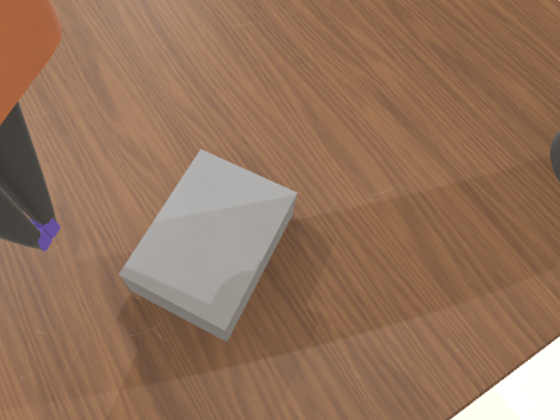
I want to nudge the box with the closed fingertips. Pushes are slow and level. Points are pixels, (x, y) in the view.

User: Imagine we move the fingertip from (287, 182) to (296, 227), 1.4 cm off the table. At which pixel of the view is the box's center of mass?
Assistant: (213, 242)

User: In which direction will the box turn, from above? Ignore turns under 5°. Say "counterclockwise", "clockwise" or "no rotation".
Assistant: clockwise
